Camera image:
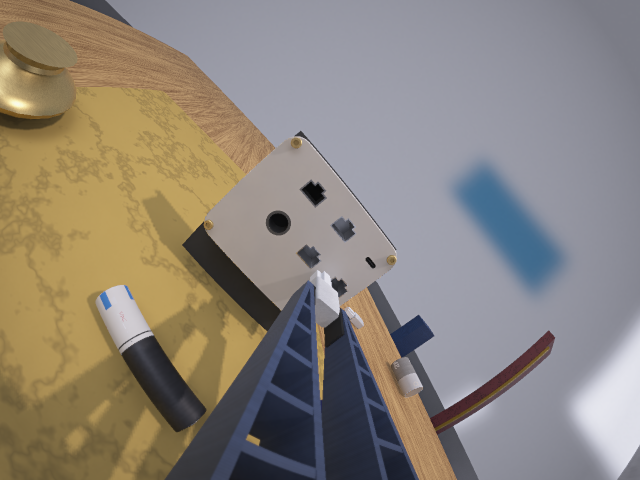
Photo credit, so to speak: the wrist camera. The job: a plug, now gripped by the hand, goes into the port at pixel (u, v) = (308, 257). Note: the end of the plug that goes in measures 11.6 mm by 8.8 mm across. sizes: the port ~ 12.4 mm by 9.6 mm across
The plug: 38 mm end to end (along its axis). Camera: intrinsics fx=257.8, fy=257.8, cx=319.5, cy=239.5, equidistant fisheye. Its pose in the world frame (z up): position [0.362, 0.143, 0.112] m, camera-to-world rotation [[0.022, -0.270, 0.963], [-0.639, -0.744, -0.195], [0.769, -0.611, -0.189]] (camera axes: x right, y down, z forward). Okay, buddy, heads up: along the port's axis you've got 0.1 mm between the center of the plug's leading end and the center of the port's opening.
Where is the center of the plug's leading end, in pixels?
(320, 279)
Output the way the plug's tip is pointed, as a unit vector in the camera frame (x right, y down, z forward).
[0.00, -0.30, 0.96]
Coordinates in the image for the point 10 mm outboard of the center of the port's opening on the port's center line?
(307, 263)
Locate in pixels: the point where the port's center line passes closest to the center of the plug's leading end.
(308, 257)
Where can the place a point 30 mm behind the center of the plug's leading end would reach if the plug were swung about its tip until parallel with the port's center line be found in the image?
(320, 305)
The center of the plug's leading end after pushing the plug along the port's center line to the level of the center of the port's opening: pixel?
(320, 279)
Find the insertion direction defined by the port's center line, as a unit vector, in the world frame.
[1.00, 0.03, 0.00]
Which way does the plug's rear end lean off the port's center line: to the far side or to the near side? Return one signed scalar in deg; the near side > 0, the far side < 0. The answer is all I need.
0
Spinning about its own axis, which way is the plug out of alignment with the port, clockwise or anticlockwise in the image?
It's out anticlockwise.
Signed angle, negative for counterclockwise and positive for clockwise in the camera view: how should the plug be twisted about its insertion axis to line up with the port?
6°
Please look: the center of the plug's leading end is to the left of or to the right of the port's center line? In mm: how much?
Right, 7.8 mm
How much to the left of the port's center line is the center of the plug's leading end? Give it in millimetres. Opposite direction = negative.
-7.8
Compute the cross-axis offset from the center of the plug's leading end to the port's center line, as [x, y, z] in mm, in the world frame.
[-0.5, 15.7, 3.8]
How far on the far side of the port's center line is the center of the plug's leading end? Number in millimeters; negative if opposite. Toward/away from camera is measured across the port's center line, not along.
14.1
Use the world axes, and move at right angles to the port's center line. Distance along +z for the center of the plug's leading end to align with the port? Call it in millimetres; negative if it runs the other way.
3.8
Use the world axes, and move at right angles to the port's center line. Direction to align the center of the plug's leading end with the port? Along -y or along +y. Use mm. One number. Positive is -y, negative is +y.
-15.7
